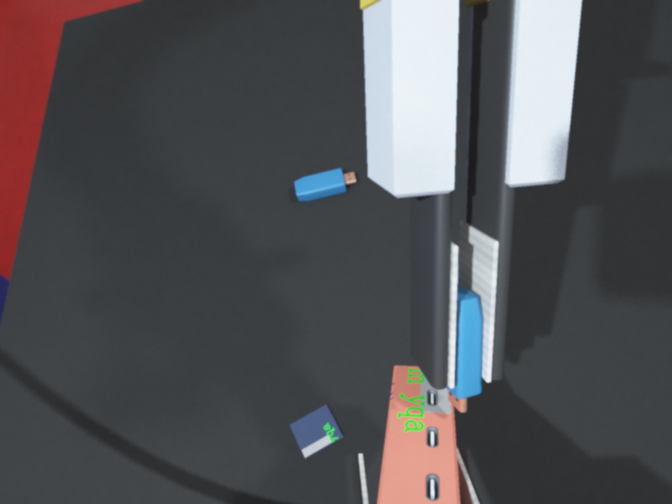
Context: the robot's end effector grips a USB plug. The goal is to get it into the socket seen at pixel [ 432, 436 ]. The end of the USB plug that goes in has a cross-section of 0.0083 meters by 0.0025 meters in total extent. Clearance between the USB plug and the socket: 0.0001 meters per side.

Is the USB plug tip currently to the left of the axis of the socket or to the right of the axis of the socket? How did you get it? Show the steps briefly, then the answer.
Leading end at (457, 405), socket at (432, 436)
Gap along the axis ≈ 5.5 mm
Pushed straight in, it lands at (456, 420)
Its miss has a component of 24.1 px right
Scale that way ≈ 3.44 px/mm
Offset = 24.1 / 3.44 = 7.0 mm
Answer: right
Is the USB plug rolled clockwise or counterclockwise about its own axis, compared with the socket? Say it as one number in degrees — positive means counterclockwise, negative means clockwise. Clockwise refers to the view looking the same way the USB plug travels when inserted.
29
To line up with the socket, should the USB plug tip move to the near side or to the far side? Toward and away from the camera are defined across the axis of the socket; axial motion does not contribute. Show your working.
Leading end at (457, 405), socket at (432, 436)
Gap along the axis ≈ 5.5 mm
Pushed straight in, it lands at (456, 420)
Its miss has a component of 18.2 px to the far side
Scale that way ≈ 2.16 px/mm
Offset = 18.2 / 2.16 = 8.4 mm
Answer: near side
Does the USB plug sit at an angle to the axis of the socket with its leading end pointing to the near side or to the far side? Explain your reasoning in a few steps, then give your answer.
Leading end at (457, 405)
30 mm back along its center line: (458, 313)
If it were straight, that would be at (460, 314)
The difference has a component of 1.4 px to the far side
At about 1.55 px/mm, that's 1.4 / 1.55 = 0.9 mm
Its rear end leans asin(0.9 / 30) = 2° that way, so its leading end points to the near side
Answer: near side
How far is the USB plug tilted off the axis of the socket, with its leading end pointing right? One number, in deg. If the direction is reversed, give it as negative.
1
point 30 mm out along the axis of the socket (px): (433, 345)
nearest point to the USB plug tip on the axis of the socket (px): (432, 421)
